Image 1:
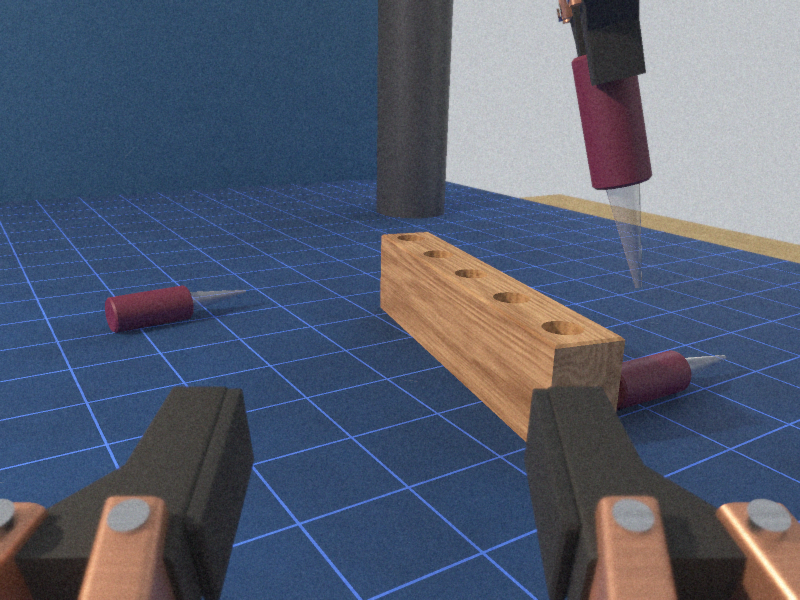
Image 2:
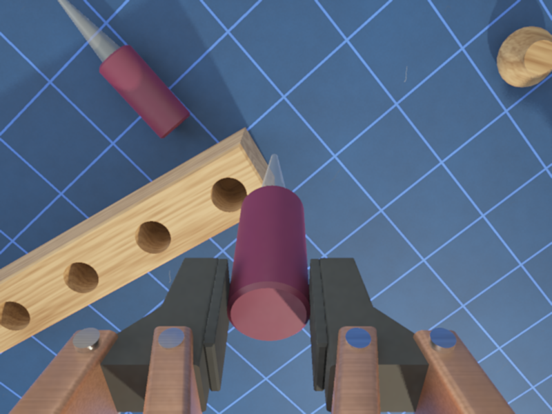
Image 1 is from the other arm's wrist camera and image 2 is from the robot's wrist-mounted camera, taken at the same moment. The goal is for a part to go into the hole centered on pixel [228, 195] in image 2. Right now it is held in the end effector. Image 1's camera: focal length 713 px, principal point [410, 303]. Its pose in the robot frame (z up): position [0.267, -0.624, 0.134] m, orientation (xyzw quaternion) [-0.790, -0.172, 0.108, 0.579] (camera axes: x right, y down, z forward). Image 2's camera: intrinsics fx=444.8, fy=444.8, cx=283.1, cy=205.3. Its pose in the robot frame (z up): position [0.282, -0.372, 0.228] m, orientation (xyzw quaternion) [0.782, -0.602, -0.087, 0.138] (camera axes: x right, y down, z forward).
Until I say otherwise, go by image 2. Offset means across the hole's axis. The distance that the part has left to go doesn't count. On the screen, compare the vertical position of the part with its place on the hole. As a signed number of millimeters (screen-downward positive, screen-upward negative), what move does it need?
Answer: +22 mm
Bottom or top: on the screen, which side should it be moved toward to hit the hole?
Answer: bottom
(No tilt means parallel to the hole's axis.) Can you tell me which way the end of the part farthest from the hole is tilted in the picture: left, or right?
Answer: Left
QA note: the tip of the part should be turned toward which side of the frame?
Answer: Left
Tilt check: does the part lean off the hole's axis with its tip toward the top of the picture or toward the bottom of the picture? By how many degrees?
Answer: Up, 15 deg
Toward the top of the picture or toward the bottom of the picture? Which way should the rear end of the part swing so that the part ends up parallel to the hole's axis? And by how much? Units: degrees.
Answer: Up, 15 deg
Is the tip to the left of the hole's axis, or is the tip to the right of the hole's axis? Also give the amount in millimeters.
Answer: Right, 20 mm
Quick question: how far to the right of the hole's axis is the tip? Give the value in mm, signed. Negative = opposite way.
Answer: +20
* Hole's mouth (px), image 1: [562, 327]
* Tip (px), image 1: [638, 286]
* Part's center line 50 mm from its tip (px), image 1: [615, 137]
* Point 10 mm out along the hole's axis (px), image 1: [565, 302]
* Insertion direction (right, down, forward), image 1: [-0.03, 0.95, 0.31]
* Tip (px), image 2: [274, 156]
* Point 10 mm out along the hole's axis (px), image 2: [226, 202]
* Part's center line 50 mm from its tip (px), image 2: [271, 241]
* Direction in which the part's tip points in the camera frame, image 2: [0.00, -0.56, 0.83]
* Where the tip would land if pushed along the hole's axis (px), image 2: [273, 144]
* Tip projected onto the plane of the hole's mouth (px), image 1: [630, 351]
